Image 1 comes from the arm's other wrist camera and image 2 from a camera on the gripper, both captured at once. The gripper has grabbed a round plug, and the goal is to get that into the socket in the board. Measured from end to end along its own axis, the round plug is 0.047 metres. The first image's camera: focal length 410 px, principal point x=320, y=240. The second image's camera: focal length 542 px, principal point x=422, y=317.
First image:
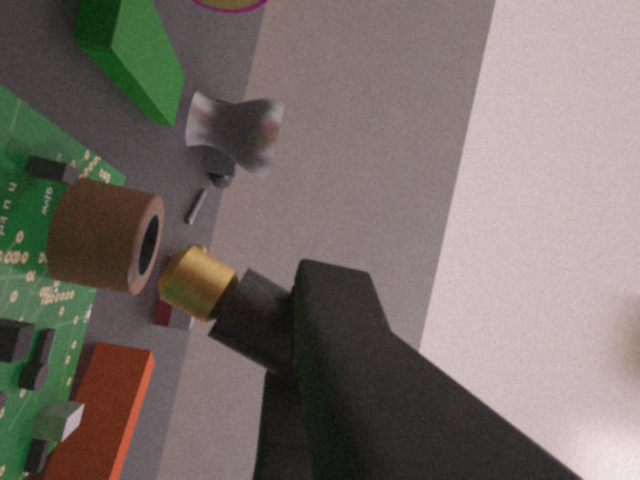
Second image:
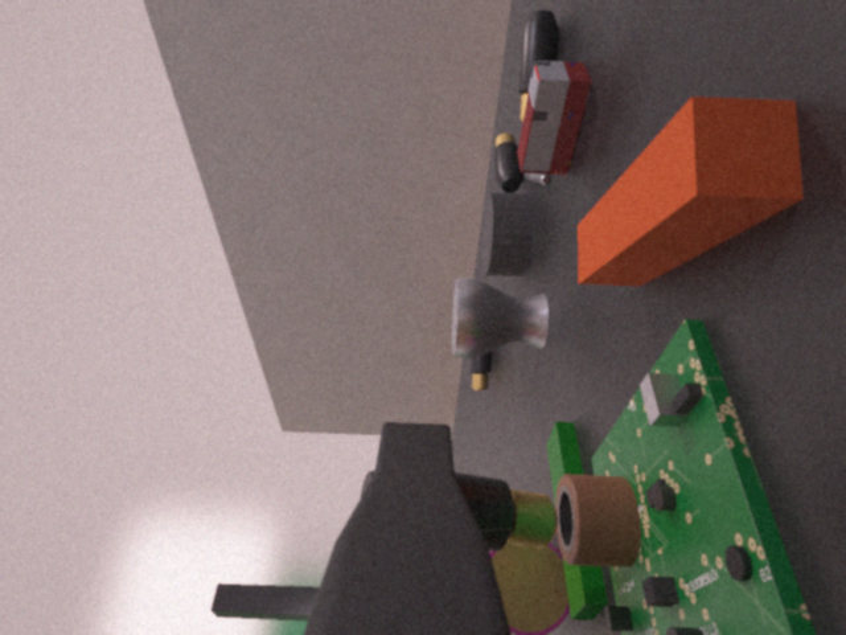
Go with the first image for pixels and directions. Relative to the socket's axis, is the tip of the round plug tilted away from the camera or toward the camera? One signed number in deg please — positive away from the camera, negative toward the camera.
0
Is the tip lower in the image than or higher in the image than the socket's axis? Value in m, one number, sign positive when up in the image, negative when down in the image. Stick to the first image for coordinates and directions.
-0.0037
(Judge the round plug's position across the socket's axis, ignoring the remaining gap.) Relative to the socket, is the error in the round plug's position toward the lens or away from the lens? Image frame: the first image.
Toward the lens
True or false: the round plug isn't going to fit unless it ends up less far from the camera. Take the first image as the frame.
False
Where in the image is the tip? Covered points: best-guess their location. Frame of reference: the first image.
x=170, y=267
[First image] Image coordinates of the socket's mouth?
x=148, y=245
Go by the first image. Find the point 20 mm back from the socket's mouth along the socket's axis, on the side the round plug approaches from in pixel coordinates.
x=241, y=264
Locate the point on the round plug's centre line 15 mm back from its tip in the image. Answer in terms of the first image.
x=232, y=303
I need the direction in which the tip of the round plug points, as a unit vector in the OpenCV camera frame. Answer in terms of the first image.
[-0.85, -0.52, -0.12]
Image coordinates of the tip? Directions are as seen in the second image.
x=547, y=521
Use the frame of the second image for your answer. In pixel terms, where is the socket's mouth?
x=565, y=518
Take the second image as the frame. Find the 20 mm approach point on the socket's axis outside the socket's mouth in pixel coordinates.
x=488, y=515
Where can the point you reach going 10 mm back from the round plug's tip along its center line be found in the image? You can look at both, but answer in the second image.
x=512, y=516
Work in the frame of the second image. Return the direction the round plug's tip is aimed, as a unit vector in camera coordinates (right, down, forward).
[0.94, 0.22, 0.26]
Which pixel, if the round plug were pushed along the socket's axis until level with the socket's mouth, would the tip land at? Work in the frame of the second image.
x=570, y=522
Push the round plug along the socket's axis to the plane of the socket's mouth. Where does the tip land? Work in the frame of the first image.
x=142, y=261
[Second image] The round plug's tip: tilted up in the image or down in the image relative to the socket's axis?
Down
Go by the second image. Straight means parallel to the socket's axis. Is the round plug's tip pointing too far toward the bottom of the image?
Yes
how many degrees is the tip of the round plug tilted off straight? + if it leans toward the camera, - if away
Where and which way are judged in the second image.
-18°
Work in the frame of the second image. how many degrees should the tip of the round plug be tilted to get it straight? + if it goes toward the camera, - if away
+18°
